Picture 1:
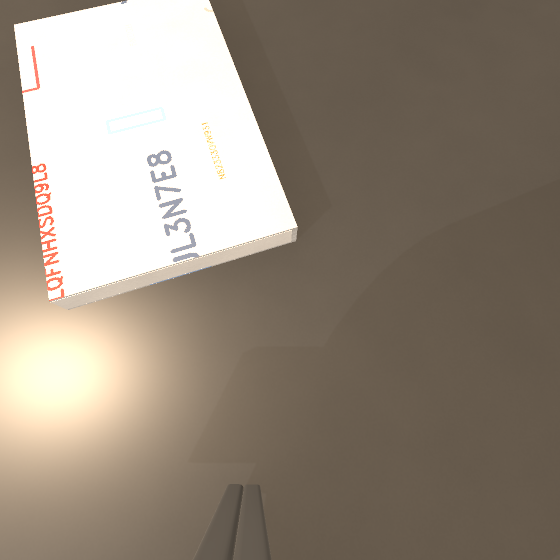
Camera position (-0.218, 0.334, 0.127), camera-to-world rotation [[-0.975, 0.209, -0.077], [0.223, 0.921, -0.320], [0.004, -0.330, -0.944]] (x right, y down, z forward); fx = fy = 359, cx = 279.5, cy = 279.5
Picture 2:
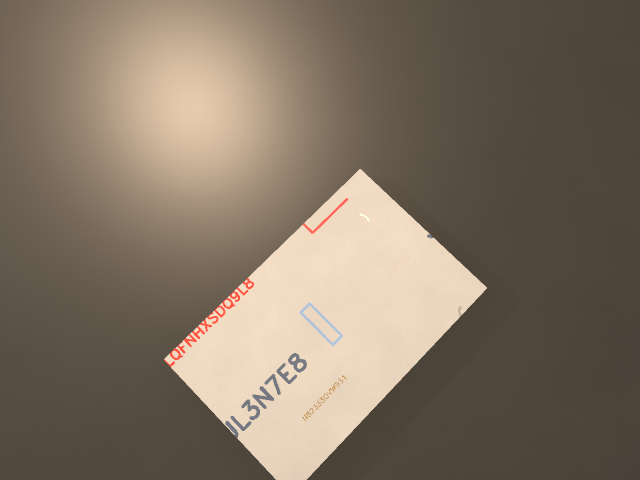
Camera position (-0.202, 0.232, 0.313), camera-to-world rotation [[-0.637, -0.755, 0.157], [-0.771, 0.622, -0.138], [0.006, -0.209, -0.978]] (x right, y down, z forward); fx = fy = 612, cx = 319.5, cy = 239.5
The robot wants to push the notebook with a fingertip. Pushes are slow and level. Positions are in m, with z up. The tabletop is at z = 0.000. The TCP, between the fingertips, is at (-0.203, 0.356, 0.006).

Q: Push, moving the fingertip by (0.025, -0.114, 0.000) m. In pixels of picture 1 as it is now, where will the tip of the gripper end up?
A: (125, 188)

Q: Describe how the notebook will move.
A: It slides, and turns clockwise by about 10° (seen from above).
